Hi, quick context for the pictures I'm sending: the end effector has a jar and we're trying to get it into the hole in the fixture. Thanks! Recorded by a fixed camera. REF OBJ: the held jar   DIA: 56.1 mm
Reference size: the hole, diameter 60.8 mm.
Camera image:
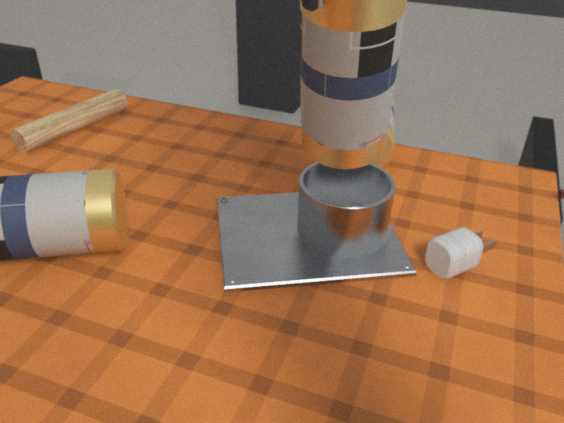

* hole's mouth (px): [346, 181]
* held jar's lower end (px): [343, 142]
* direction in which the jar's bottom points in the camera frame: [0.03, 0.68, 0.73]
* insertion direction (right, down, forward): [-0.02, 0.82, 0.57]
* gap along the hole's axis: 29 mm
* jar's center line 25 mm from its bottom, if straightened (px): [346, 107]
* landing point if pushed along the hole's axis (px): [340, 179]
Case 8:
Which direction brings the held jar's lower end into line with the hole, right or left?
right
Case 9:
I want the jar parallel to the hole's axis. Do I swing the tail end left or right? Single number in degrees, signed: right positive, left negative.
1
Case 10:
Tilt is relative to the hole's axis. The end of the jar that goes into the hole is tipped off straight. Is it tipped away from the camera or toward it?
away
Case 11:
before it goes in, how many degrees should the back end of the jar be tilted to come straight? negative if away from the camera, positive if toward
-13°
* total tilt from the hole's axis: 13 degrees
